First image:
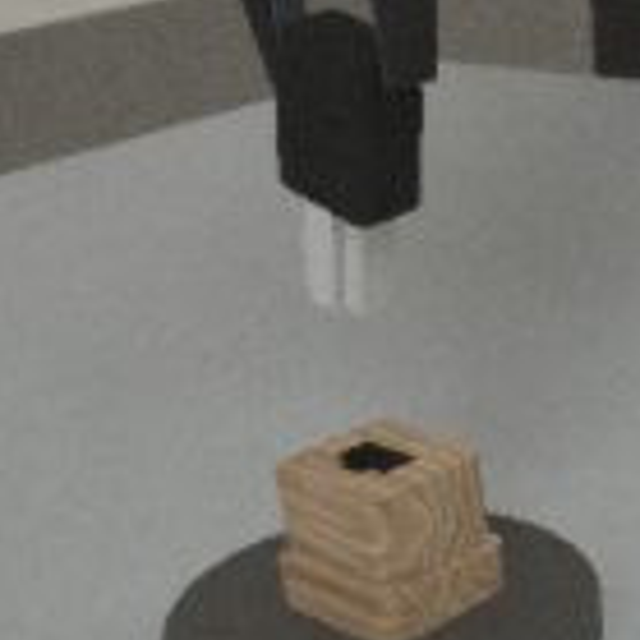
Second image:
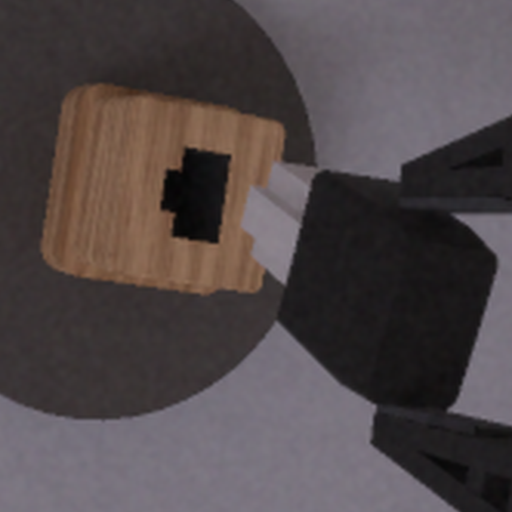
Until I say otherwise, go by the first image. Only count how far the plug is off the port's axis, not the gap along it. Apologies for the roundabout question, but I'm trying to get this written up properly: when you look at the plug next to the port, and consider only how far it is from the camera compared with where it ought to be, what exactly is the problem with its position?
It's too close to the camera

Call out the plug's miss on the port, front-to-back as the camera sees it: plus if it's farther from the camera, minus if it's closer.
-1.0 mm

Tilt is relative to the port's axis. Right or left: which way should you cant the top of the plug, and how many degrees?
Left, 8 degrees

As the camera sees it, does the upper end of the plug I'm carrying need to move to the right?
No

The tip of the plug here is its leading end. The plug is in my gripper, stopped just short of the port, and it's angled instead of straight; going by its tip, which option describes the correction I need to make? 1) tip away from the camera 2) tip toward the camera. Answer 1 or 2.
2

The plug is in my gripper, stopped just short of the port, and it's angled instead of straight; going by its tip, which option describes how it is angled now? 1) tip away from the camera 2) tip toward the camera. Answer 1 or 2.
1
